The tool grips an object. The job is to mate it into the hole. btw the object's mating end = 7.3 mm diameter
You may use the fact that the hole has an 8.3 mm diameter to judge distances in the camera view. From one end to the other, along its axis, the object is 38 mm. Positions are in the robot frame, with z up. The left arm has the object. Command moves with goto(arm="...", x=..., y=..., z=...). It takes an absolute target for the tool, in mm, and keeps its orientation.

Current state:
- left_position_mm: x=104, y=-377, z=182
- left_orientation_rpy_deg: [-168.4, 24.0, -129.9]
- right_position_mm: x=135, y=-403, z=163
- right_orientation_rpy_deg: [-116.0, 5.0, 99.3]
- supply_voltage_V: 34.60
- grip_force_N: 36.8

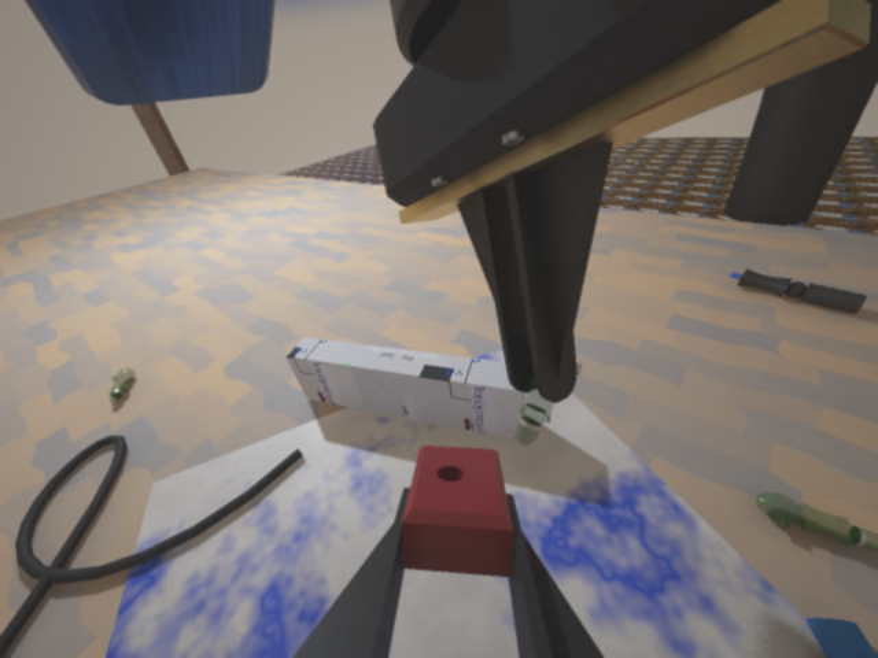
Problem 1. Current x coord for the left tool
104
